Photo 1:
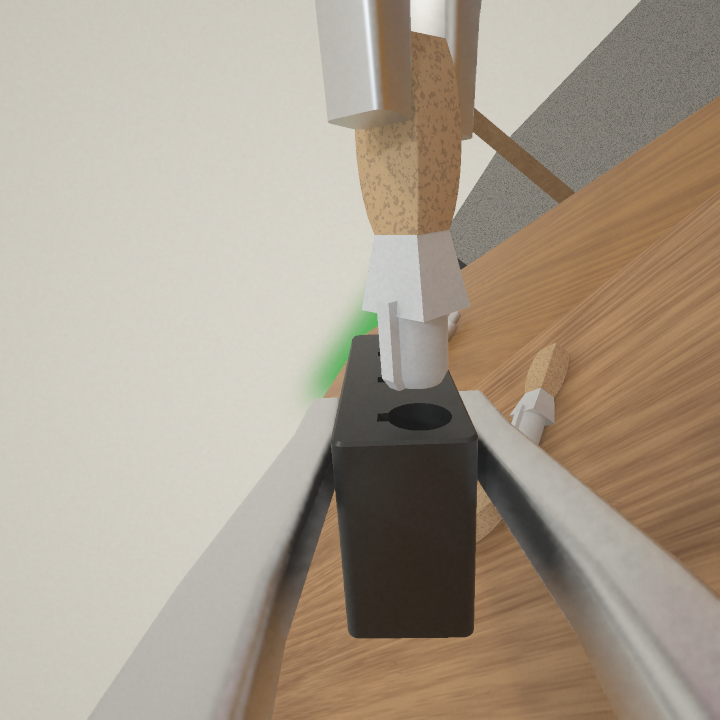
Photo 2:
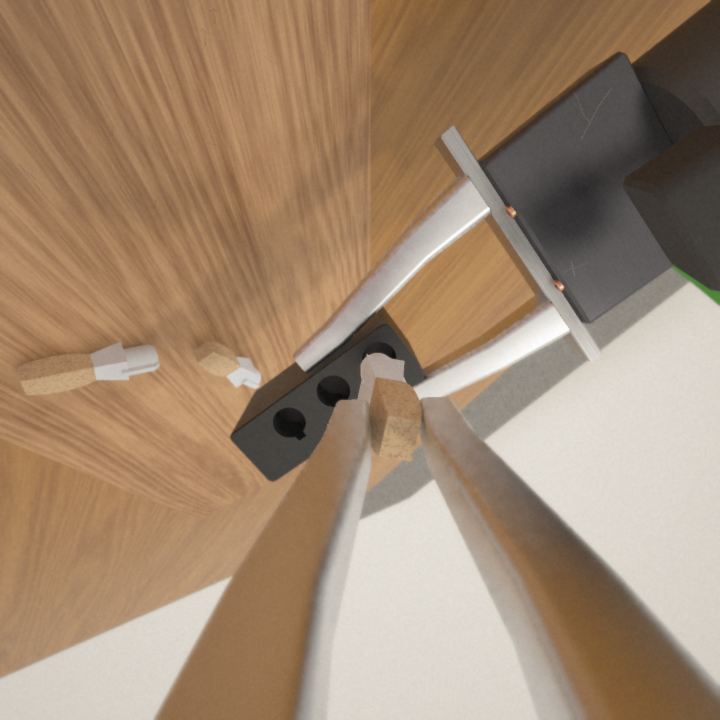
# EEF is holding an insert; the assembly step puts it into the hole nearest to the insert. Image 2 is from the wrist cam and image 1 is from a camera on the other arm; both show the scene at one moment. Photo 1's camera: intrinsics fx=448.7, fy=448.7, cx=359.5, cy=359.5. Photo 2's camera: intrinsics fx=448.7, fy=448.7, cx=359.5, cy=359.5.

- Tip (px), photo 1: (417,379)
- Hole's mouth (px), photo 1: (419,415)
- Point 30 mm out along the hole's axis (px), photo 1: (415,271)
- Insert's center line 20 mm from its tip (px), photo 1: (413,283)
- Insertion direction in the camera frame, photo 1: [0.06, 0.95, 0.31]
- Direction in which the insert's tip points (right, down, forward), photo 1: [0.09, 0.94, 0.34]
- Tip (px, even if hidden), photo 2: (376,367)
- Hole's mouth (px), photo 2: (379,358)
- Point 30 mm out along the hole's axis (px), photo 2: (385,385)
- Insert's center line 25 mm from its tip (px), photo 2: (384,390)
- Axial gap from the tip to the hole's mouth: 7.5 mm
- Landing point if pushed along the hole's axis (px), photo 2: (375,361)
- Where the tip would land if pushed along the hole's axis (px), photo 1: (418,411)

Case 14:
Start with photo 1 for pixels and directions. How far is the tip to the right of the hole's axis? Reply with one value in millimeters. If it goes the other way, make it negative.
-0.1

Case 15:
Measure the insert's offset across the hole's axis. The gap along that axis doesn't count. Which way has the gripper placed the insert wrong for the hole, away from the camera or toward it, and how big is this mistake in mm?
Away from the camera, 2.0 mm.

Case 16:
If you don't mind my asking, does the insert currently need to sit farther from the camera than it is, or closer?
closer

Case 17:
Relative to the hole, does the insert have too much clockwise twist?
No.

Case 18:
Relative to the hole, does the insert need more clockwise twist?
Yes.

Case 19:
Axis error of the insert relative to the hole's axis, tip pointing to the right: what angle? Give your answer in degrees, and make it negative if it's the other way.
1

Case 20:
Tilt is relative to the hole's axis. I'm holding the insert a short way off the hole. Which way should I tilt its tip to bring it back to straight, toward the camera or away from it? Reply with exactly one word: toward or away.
toward
